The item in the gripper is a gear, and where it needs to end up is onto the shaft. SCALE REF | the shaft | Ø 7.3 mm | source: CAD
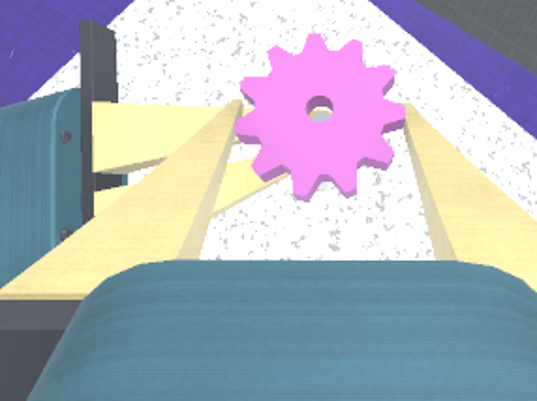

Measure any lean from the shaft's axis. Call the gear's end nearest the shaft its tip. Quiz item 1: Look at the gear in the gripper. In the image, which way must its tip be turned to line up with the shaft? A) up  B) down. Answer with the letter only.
A

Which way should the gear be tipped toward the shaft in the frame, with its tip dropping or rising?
rising

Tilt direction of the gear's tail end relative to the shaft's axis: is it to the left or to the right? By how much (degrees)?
left, 4°

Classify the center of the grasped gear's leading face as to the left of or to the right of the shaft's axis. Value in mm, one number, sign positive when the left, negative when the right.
0.2

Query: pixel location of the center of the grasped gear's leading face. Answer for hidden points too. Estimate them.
[321, 119]

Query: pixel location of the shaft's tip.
[322, 122]

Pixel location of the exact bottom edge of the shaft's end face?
[321, 133]

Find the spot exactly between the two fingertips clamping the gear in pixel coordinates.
[321, 106]

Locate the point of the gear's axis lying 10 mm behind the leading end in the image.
[319, 108]

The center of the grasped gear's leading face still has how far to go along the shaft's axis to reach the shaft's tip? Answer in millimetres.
Hard to tell when looking along the axis: about 0 to 8 mm. A look from the side would settle it.

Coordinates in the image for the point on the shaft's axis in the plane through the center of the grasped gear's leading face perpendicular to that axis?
[322, 120]

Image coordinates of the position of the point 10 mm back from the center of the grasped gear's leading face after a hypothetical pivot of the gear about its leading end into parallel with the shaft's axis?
[321, 111]

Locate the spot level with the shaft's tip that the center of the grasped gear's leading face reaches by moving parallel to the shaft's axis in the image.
[321, 121]
